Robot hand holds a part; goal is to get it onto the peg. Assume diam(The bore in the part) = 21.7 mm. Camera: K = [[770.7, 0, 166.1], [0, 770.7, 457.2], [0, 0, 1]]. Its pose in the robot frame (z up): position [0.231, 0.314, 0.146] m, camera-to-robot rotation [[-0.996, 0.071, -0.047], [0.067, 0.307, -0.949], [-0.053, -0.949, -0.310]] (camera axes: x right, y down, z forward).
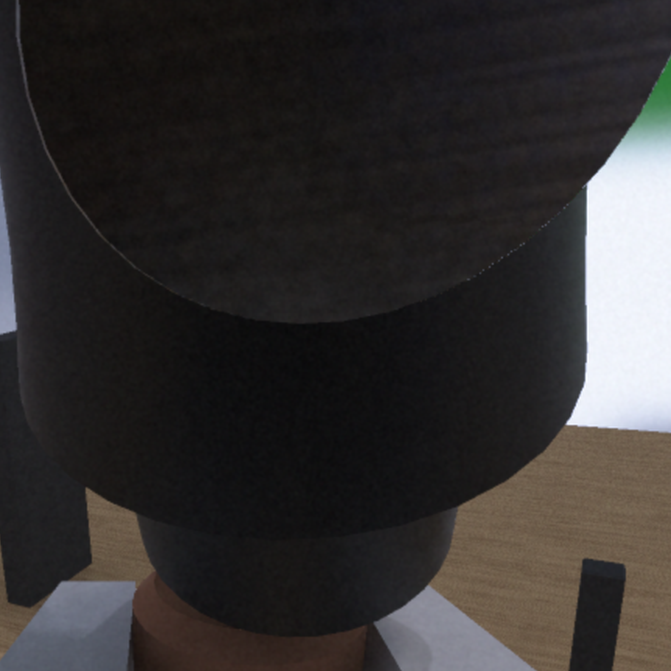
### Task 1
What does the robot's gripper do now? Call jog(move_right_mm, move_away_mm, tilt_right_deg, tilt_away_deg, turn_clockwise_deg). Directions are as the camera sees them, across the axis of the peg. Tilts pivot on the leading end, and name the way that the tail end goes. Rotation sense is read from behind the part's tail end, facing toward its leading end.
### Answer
jog(-3.5, 0.3, 4, 27, 0)

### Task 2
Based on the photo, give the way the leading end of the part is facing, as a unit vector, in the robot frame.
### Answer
[-0.12, -0.43, -0.90]

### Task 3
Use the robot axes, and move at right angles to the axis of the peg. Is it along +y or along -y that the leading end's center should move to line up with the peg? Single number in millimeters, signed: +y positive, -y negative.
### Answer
-1.0

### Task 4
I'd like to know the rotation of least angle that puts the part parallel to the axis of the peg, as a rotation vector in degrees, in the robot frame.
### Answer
[26, -10, 1]

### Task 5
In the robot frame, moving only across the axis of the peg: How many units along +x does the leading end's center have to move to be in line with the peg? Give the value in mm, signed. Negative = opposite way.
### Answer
3.4

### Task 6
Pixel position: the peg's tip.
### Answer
(249, 581)

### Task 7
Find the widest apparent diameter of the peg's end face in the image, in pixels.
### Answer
191 px

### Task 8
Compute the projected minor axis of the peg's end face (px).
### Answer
86 px

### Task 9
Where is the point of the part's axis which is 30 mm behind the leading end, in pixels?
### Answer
(280, 176)

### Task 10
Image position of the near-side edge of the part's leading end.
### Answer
(295, 639)

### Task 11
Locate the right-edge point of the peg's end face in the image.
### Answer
(345, 587)

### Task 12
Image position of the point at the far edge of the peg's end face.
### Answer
(252, 543)

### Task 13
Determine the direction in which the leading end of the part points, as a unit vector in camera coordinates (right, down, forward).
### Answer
[0.14, 0.71, 0.69]

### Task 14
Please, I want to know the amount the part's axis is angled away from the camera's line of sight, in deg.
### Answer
42 degrees

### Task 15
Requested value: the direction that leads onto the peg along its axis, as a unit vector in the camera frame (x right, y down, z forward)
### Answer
[0.00, 0.95, 0.30]

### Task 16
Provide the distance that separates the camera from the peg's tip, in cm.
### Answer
7.2 cm

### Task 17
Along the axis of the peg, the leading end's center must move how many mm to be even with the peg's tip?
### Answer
7.6 mm

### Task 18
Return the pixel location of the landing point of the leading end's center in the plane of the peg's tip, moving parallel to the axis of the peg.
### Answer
(287, 585)
